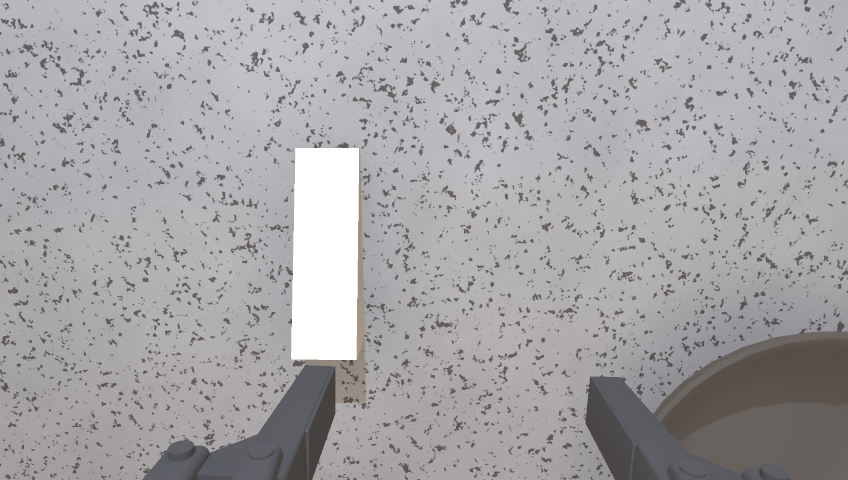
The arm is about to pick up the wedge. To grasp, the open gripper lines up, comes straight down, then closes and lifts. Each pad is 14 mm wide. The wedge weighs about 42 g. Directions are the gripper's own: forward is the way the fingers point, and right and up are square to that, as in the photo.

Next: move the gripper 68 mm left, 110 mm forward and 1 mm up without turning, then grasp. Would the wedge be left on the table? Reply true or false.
false
